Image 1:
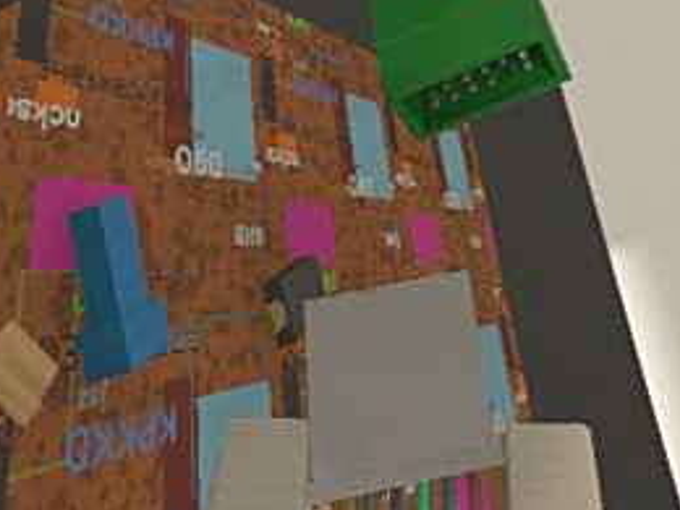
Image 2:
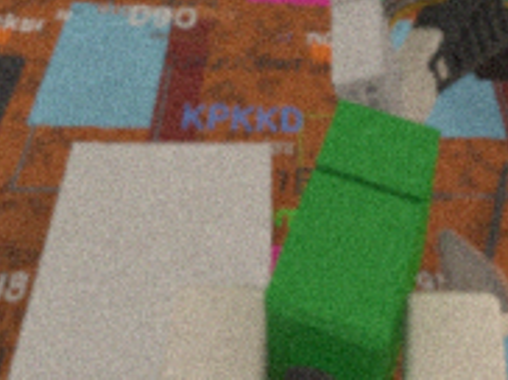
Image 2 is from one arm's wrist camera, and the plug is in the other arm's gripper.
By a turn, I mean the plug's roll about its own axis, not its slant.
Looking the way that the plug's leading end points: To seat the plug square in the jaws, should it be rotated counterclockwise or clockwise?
clockwise

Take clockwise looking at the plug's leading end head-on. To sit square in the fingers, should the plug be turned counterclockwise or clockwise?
counterclockwise
